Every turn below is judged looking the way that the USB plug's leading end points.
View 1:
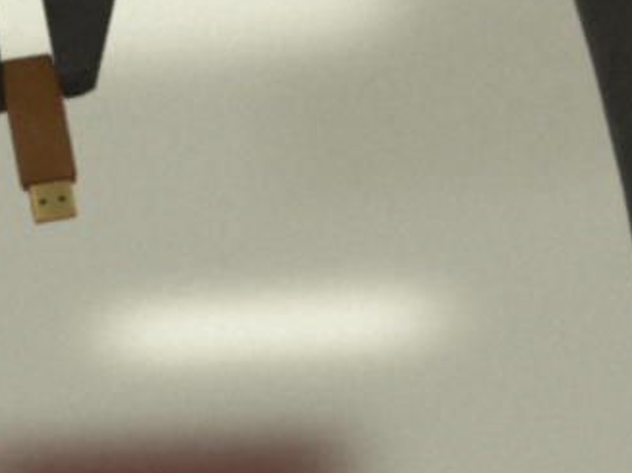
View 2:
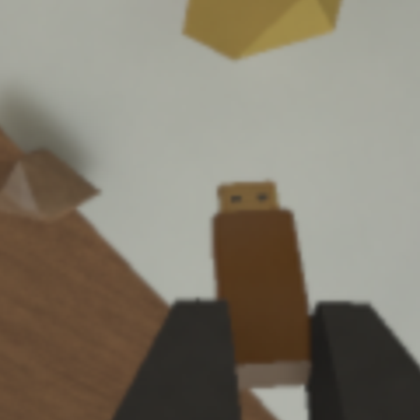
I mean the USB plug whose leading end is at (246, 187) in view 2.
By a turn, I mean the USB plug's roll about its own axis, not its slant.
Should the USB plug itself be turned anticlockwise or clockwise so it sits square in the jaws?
clockwise
